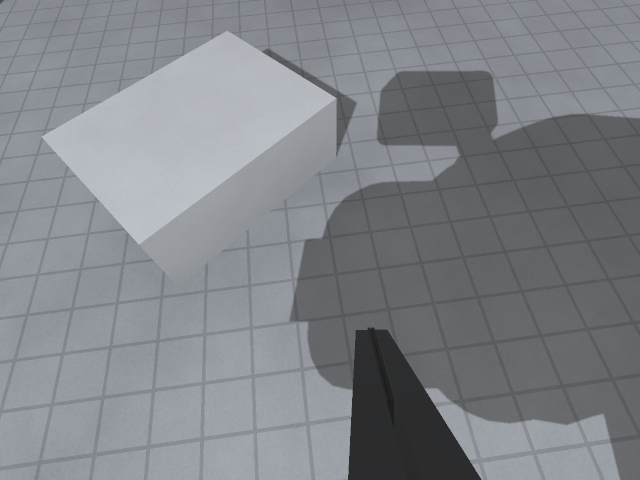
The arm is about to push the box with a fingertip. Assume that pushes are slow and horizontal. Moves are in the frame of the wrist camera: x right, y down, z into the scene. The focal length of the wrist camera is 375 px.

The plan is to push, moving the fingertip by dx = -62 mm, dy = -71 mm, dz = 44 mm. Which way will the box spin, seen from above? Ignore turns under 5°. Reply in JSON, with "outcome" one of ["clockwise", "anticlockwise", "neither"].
{"outcome": "neither"}

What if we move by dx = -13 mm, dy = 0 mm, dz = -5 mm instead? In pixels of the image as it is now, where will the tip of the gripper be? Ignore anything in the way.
[326, 355]

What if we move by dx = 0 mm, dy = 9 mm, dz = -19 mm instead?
[381, 410]
